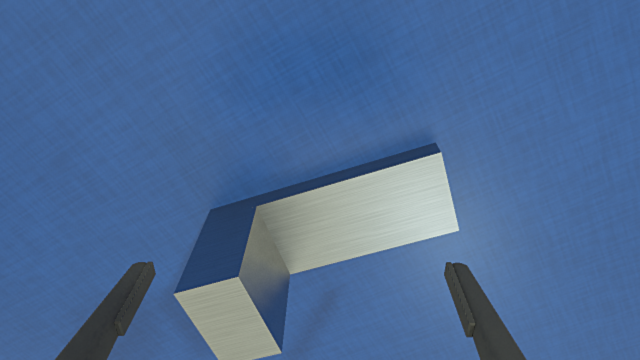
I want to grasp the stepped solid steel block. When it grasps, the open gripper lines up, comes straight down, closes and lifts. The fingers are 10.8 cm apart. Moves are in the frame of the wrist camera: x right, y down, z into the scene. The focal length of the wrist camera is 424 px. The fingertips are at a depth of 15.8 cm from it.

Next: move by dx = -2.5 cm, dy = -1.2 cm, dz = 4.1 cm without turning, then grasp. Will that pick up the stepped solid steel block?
No.

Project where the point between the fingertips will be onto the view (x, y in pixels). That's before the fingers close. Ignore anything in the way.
[249, 223]

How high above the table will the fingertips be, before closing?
3.4 cm

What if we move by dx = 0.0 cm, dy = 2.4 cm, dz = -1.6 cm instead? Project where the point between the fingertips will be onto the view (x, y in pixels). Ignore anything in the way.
[296, 350]

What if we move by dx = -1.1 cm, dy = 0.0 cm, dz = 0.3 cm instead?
[270, 265]
